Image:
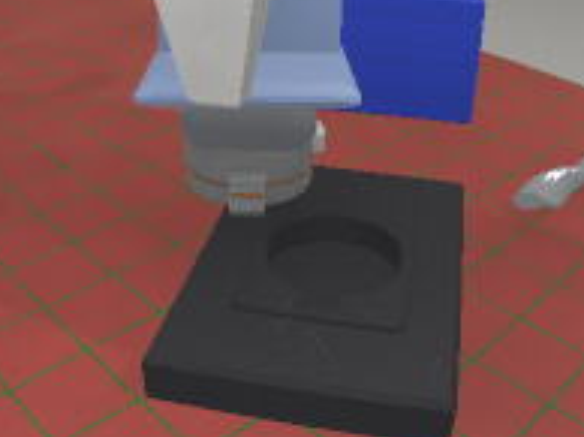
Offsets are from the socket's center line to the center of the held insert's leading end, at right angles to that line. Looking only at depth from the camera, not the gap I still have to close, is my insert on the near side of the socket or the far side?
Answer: It's on the far side.

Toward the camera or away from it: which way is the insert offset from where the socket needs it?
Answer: Away

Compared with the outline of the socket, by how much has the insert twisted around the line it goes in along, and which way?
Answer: Anticlockwise, 13.4°.

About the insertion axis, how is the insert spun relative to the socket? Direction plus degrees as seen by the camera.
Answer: CCW 13.4°

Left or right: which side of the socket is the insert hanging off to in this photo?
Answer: left

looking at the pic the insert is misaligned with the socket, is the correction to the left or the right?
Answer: to the right

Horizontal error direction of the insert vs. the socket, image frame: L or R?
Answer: L

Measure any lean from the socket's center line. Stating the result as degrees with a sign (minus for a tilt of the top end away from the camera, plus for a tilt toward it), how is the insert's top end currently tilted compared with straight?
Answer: -4.3°
